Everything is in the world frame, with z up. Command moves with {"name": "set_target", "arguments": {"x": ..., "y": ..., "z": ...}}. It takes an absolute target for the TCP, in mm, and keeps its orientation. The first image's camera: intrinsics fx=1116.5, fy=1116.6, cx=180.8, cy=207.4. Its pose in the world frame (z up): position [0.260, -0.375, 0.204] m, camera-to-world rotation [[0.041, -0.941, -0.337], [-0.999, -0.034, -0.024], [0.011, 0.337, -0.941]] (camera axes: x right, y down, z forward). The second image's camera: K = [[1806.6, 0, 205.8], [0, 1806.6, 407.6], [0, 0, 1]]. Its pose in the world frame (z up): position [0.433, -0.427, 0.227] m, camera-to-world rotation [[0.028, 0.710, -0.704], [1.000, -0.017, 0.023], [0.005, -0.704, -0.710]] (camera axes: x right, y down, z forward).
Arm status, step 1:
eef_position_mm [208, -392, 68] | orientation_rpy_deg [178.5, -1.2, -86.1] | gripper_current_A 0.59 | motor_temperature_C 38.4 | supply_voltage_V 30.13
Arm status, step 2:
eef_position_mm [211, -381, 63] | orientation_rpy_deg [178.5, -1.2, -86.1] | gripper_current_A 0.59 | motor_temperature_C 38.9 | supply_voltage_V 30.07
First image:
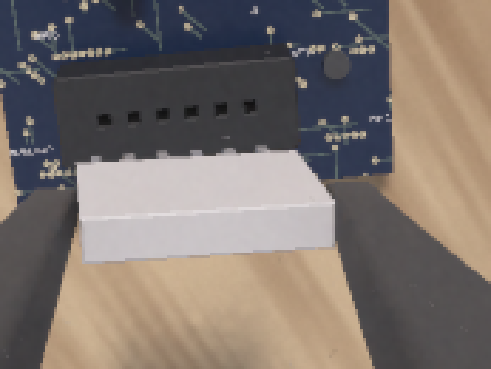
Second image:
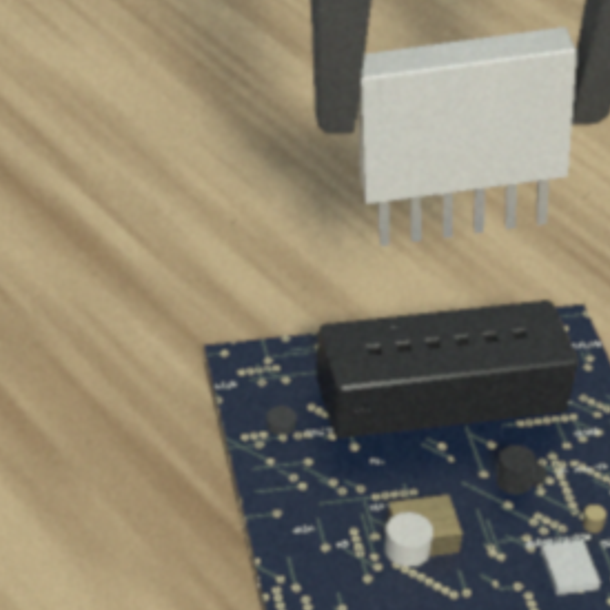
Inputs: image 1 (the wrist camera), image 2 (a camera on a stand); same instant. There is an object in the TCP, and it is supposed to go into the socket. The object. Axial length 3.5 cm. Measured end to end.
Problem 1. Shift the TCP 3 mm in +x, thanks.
{"name": "set_target", "arguments": {"x": 214, "y": -381, "z": 63}}

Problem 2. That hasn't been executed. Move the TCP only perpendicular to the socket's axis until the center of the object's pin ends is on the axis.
{"name": "set_target", "arguments": {"x": 211, "y": -381, "z": 63}}
